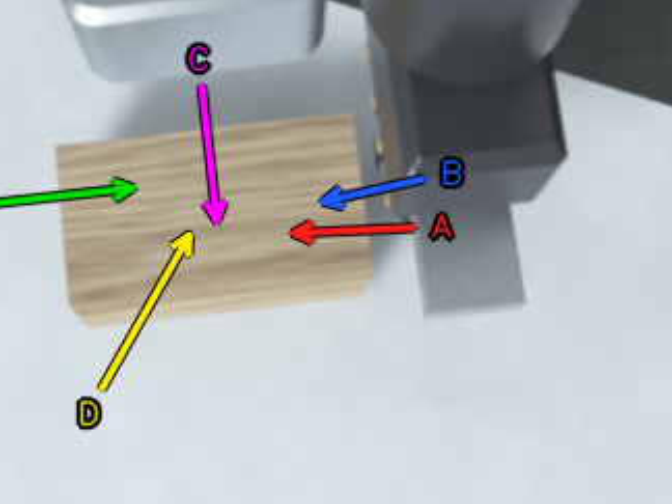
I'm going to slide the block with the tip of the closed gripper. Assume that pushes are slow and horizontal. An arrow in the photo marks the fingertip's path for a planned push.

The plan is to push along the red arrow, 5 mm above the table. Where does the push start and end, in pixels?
From [412, 227] to [293, 233]

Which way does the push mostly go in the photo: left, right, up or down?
left

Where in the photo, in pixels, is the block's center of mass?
[215, 224]

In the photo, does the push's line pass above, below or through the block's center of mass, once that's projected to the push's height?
Through it

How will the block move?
It slides along with almost no turn.
